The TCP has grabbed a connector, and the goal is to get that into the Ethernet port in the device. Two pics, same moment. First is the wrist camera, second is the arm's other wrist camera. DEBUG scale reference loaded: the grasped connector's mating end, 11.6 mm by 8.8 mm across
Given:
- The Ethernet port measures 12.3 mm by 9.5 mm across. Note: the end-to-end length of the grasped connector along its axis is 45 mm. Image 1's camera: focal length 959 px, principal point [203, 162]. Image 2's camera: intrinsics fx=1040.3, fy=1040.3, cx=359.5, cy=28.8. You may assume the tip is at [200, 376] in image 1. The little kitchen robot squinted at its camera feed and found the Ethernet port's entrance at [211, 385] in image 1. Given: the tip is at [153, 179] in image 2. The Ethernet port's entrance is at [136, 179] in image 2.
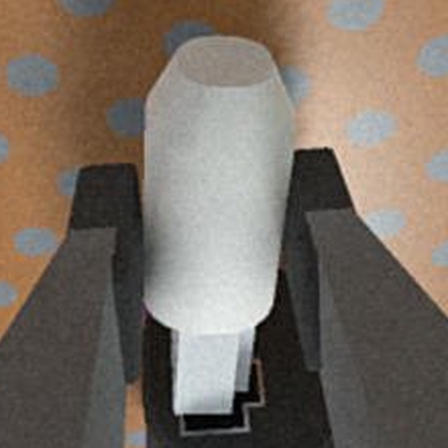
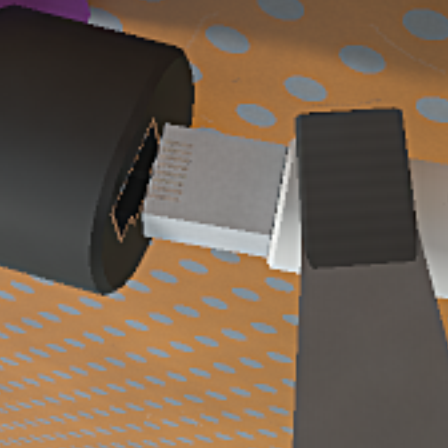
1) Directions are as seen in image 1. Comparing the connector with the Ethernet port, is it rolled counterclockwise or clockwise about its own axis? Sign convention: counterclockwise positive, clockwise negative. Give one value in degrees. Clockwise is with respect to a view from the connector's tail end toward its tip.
0

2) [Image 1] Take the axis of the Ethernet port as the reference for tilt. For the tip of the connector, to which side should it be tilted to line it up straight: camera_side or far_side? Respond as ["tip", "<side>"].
["tip", "far_side"]

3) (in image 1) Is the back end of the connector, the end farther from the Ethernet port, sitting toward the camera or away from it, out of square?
Away from it

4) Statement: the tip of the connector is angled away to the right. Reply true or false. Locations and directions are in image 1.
false

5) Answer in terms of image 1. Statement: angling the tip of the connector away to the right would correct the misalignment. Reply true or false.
true

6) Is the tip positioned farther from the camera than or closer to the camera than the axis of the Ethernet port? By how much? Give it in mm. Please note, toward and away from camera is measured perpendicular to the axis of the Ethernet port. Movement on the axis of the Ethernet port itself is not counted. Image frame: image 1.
0 mm
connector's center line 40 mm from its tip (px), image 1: [221, 103]
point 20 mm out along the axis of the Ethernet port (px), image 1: [207, 286]
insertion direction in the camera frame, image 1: [0.03, 0.70, 0.71]
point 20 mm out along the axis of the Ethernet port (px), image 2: [297, 223]
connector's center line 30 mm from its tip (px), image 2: [402, 223]
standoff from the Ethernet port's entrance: 2 mm
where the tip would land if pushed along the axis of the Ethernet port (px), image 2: [135, 174]
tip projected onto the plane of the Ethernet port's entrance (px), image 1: [200, 386]

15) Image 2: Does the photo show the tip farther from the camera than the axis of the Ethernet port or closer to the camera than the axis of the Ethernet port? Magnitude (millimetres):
closer, 1 mm

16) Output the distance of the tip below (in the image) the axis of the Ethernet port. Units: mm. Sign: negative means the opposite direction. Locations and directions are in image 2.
-1
